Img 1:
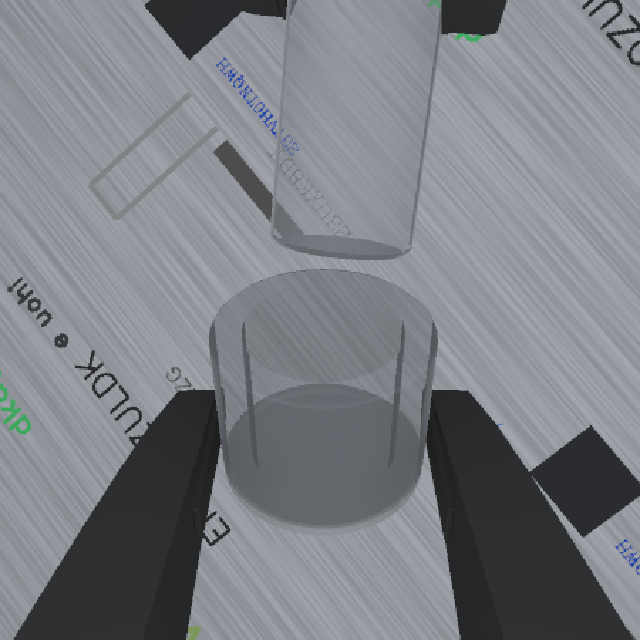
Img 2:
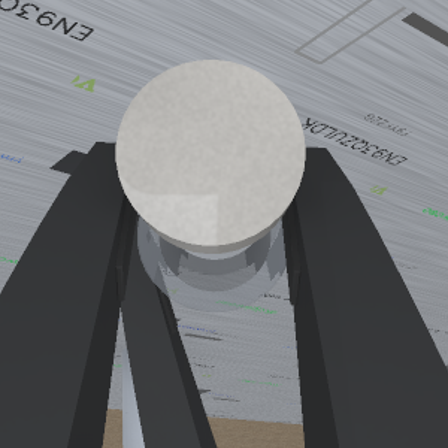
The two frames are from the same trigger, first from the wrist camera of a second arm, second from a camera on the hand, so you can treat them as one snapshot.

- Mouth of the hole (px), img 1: [323, 328]
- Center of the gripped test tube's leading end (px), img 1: [340, 246]
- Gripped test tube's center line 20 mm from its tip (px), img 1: [355, 107]
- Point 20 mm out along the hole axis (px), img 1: [323, 207]
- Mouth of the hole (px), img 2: [214, 236]
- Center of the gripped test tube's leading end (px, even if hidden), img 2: [214, 206]
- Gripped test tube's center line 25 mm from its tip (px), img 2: [213, 186]
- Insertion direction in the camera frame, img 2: [0.01, -0.08, 1.00]
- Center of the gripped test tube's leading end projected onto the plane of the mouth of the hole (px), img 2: [214, 197]
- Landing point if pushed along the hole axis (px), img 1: [339, 296]
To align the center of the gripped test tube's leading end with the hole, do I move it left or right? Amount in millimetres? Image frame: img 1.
2.4 mm left
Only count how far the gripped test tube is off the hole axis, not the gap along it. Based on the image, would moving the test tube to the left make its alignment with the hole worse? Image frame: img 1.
No
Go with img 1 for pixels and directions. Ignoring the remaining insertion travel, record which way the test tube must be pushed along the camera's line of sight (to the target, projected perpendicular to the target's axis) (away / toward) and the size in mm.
Toward, 8.4 mm
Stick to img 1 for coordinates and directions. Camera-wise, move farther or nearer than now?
Nearer
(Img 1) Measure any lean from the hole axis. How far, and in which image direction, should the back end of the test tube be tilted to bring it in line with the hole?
5° to the left
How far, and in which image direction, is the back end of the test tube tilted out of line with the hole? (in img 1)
5° to the right
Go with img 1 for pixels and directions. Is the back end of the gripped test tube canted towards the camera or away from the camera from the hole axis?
Away
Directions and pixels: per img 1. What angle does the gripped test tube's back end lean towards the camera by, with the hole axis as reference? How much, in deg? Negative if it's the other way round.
-20
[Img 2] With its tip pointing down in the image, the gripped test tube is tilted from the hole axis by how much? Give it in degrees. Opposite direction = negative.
21
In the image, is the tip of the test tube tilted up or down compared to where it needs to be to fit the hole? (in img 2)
down
